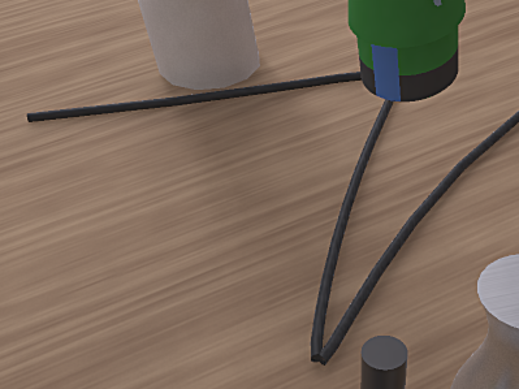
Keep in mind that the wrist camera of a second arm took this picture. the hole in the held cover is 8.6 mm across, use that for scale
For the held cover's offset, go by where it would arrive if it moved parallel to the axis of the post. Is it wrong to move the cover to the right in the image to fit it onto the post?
Yes
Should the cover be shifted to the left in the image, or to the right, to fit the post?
It should be shifted to the left.
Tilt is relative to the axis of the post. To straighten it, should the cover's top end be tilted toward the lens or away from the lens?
Away from the lens, 7 degrees.
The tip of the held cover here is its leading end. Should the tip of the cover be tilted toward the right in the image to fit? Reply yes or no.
no
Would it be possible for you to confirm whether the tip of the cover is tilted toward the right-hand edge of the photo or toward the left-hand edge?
It is tilted toward the right-hand edge.
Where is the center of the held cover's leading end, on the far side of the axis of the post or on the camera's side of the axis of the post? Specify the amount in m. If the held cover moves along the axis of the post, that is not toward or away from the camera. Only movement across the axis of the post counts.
far side, 0.0020 m
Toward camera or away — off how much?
2.0 mm away from the camera.
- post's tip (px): (384, 352)
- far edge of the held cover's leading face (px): (410, 43)
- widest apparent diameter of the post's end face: 47 px
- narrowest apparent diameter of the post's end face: 34 px
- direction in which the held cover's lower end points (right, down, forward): [0.16, 0.61, 0.77]
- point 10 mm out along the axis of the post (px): (386, 311)
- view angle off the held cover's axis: 54°
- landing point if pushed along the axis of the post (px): (393, 344)
